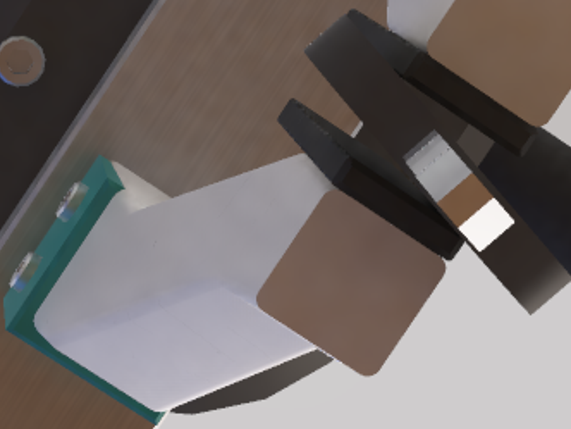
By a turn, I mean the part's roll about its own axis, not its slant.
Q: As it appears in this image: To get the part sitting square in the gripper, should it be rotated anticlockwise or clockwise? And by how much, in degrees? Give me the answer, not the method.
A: Anticlockwise, 15°
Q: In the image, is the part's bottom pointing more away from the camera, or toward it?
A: Toward
